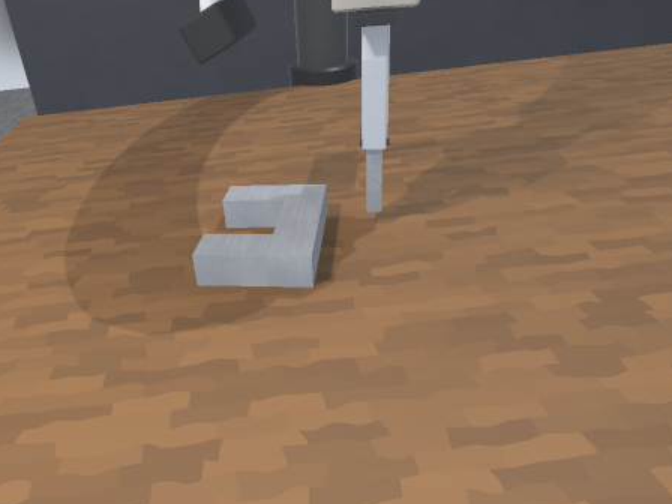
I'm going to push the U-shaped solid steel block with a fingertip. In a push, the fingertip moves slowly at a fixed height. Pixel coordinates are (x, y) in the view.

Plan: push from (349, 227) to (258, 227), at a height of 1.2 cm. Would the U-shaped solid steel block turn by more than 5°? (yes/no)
no
